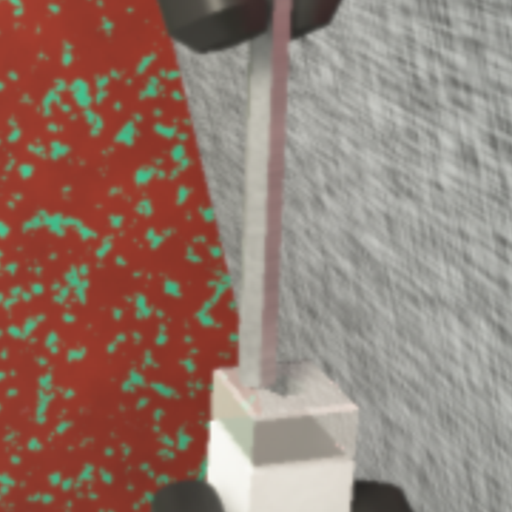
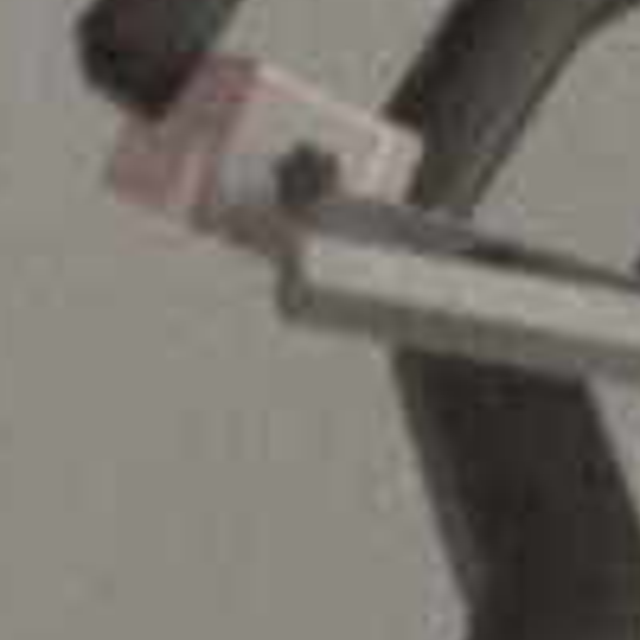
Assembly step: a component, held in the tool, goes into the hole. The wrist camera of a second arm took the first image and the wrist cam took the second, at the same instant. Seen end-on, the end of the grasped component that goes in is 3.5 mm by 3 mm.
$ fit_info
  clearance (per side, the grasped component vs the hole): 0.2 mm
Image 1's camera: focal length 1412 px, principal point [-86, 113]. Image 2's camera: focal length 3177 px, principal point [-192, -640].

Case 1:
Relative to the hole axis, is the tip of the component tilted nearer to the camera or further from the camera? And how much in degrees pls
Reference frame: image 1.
further, 1°
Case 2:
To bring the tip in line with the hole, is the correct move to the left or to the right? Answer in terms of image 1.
right
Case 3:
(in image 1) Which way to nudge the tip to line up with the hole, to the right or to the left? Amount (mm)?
right, 2.5 mm
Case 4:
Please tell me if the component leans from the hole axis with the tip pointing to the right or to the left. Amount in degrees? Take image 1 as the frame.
right, 1°
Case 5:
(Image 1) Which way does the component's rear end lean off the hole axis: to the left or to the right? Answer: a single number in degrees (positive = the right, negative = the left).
-1
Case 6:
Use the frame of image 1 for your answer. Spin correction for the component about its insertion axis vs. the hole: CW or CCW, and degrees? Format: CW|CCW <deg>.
CW 15
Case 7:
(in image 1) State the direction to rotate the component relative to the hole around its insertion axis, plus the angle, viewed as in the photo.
clockwise, 15°
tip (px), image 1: [256, 381]
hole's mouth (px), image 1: [284, 385]
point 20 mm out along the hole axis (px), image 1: [300, 175]
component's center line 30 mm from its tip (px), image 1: [268, 60]
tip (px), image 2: [341, 218]
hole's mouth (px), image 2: [307, 181]
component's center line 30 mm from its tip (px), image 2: [555, 291]
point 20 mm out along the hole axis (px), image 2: [422, 217]
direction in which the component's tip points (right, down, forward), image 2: [-0.14, 0.16, 0.98]
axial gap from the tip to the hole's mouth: 0.2 mm
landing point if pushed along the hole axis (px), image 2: [340, 217]
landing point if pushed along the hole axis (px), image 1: [256, 383]
